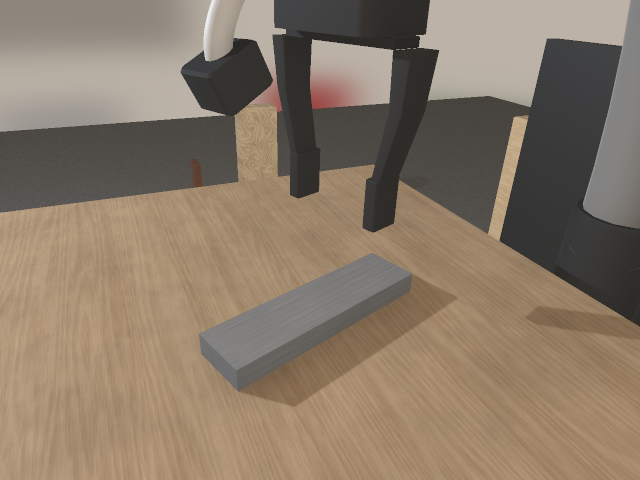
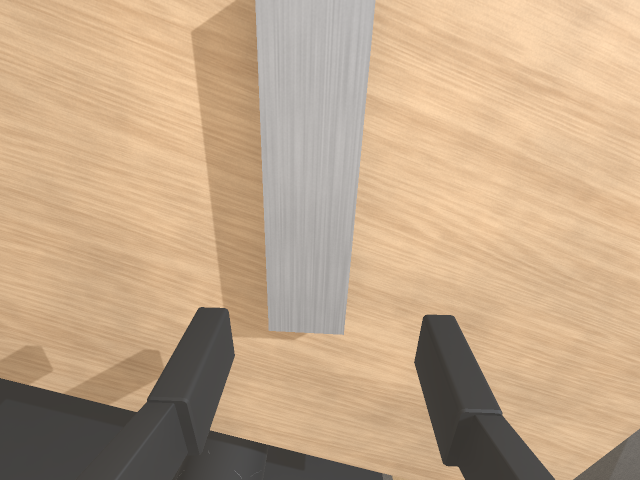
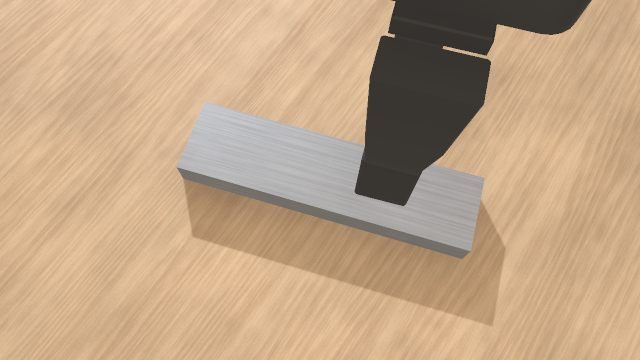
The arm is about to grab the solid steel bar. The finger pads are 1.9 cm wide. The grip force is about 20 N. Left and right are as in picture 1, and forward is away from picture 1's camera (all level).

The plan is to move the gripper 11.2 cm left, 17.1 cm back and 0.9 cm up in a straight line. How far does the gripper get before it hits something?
All the way
